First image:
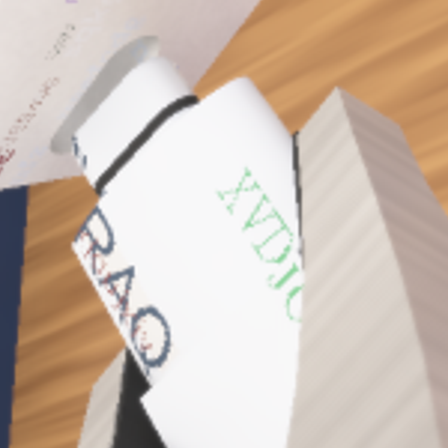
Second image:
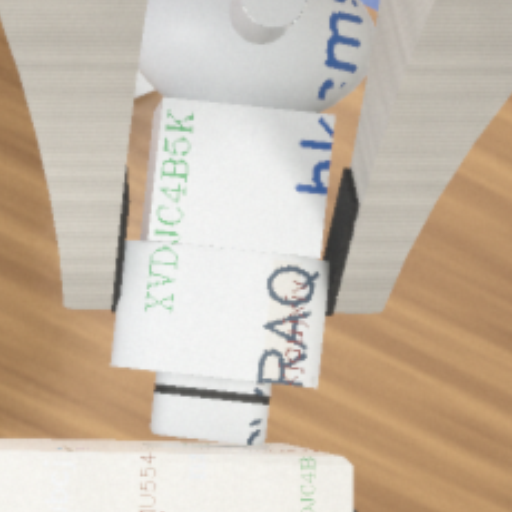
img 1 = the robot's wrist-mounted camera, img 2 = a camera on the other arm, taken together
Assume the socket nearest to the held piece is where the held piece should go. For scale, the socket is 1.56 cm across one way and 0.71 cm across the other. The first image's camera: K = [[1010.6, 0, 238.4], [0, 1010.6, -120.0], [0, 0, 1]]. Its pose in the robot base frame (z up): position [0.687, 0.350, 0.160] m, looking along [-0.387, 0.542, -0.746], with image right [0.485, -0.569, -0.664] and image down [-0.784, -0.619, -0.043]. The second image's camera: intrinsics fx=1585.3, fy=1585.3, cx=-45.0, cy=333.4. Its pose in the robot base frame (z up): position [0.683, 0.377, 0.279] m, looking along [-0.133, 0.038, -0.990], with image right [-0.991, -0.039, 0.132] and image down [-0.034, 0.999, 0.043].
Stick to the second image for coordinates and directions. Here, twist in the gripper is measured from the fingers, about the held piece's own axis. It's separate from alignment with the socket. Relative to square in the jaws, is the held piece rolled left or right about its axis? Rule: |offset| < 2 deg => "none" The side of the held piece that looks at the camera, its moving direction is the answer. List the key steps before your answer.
Across its tip, its midline runs from [153, 433] to [260, 445]
Square in the fingers, that would run from [153, 433] to [260, 445]
So it's rolled about 0°
=> none

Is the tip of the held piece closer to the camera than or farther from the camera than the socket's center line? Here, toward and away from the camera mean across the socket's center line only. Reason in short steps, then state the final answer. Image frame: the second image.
The second image: tip at [207, 439], socket at [206, 446]
The first image: tip at [119, 102], socket at [105, 96]
Let g be the gap along the axis, d the offset away from the second image's camera, and s the offset to the right in the second image
s ≈ 0.0 mm
In the second image it looks 0.8 mm out along the axis: 1.0 g + 0.04 d = 0.8
In the first image it looks 0.6 mm across the axis (right is positive): 0.41 d - 0.91 s = 0.6
Solving: g = 0.7 mm, d = 1.5 mm
=> farther
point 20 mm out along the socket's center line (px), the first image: [235, 263]
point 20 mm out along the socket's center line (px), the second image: [208, 280]
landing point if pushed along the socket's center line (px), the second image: [207, 445]
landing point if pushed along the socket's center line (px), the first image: [114, 97]
